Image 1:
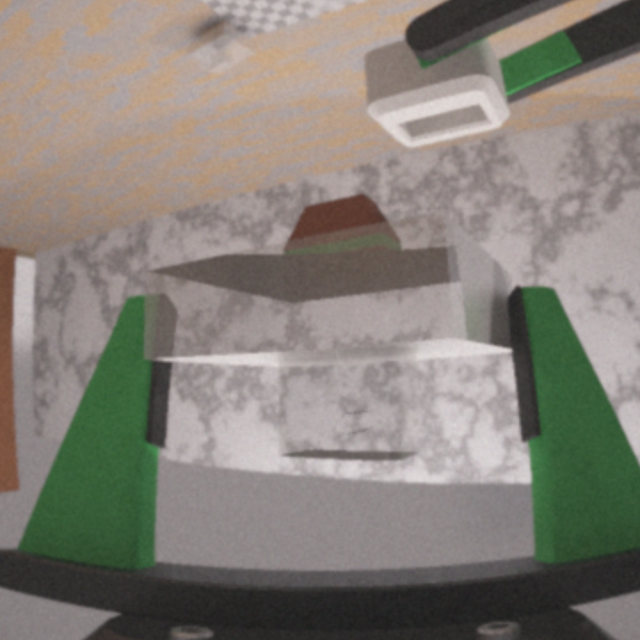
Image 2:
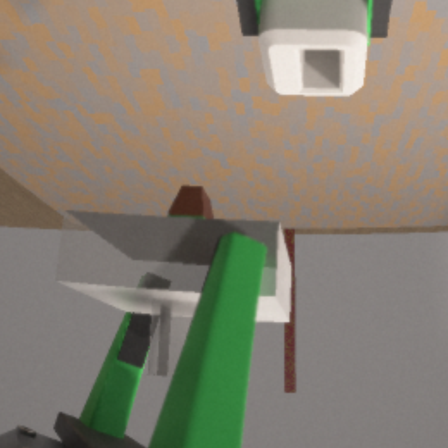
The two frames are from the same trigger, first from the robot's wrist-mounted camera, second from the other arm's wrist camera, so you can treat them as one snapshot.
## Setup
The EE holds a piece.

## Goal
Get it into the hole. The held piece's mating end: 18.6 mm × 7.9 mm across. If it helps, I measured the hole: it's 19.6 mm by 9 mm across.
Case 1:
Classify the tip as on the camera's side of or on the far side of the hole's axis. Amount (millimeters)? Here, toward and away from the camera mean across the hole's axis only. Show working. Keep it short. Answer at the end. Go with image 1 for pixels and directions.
Image 1: tip at (339,203), hole at (443,123)
Image 2: tip at (196,193), hole at (320,72)
Let g be the gap along the axis, d the offset away from image 1's camera, and s the offset to the right in image 1
s ≈ -21.7 mm
In image 1 it looks 11.5 mm out along the axis: 0.89 g + 0.46 d + 0.05 s = 11.5
In image 2 it looks -27.9 mm across the axis (right is positive): 0.94 d + 0.34 s = -27.9
Solving: g = 25.4 mm, d = -21.8 mm
So: 21.8 mm to the camera's side

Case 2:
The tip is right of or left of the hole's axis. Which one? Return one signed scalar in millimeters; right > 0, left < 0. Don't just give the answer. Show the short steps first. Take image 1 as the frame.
Tip at (339,203), hole at (443,123)
Gap along the axis ≈ 25.6 mm
Pushed straight in, it lands at (334,80)
Its miss has a component of 103.9 px left
Scale that way ≈ 4.78 px/mm
Offset = 103.9 / 4.78 = 21.7 mm
So: -21.7

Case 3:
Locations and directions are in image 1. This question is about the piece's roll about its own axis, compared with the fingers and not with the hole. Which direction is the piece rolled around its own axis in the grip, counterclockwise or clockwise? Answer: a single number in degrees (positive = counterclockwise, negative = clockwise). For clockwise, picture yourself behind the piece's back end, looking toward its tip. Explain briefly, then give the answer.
Across its tip, its midline runs from (312,209) to (369,197)
Square in the fingers, that would run from (307,205) to (372,202)
So it's rolled about 28° counterclockwise
So: 28

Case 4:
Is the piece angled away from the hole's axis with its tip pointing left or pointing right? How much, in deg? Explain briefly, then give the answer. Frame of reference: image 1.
Tip at (339,203)
30 mm back along its center line: (346,378)
If it were straight, that would be at (345,378)
The difference has a component of 1.0 px right
At about 6.08 px/mm, that's 1.0 / 6.08 = 0.2 mm
Its back end leans asin(0.2 / 30) = 0° that way
So: 0°

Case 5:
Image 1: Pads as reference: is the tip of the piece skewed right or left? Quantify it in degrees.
1° left
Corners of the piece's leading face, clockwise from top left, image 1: (305,206), (362,193), (374,201), (319,213)
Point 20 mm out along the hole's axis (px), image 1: (453,206)
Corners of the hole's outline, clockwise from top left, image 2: (298,50), (340,51), (339,91), (302,91)
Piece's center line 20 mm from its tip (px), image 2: (189,277)
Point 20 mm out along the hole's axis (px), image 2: (317,155)
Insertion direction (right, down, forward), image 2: [0.02, -0.91, 0.41]
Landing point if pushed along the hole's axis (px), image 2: (206,93)
